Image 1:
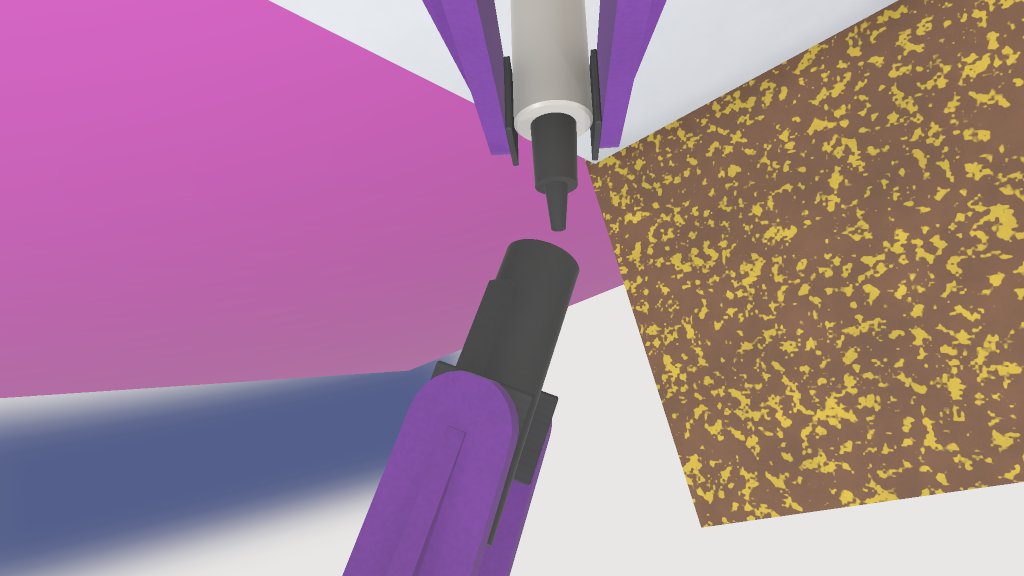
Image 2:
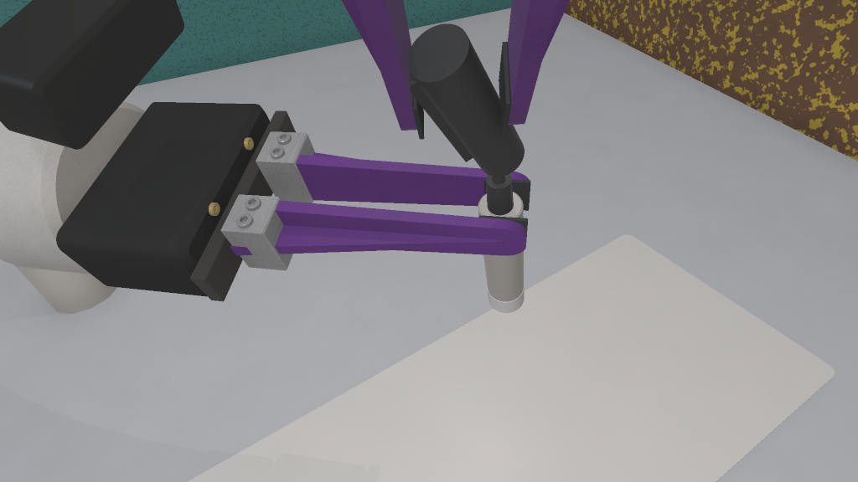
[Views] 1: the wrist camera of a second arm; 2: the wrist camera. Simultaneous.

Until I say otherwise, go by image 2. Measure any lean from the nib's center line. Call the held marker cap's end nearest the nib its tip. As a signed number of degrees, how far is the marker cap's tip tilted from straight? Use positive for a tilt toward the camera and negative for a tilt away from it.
-17°
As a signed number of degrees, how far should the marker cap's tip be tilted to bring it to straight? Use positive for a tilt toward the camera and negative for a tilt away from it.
+17°
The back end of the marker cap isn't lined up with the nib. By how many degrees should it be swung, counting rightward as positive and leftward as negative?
+14°
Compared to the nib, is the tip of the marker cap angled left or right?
Right.
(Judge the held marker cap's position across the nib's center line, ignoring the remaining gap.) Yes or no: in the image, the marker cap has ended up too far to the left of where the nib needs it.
No
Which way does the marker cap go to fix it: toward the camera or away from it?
Away from the camera, 3.5 mm.
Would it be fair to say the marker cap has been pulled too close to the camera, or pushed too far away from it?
pulled
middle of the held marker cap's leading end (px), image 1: [543, 260]
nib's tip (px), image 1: [558, 228]
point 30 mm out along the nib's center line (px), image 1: [566, 384]
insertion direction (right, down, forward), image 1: [-0.02, -0.96, 0.27]
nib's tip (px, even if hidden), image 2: [497, 160]
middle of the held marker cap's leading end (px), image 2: [501, 155]
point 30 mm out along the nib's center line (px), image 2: [492, 82]
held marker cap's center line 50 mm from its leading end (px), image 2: [439, 56]
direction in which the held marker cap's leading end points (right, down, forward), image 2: [0.40, 0.29, 0.87]
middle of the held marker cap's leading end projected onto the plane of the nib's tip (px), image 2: [501, 167]
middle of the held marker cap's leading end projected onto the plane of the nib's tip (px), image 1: [542, 232]
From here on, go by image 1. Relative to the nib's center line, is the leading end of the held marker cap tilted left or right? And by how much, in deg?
right, 19°
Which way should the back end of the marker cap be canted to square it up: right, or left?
It should be canted right.
